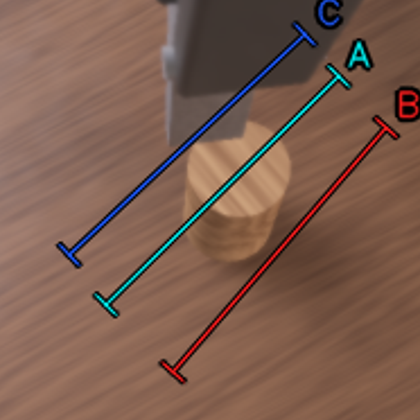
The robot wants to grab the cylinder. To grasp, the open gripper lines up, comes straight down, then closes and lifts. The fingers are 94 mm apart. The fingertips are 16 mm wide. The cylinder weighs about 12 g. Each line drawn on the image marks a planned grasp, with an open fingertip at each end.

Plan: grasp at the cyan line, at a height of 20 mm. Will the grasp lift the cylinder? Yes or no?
Yes
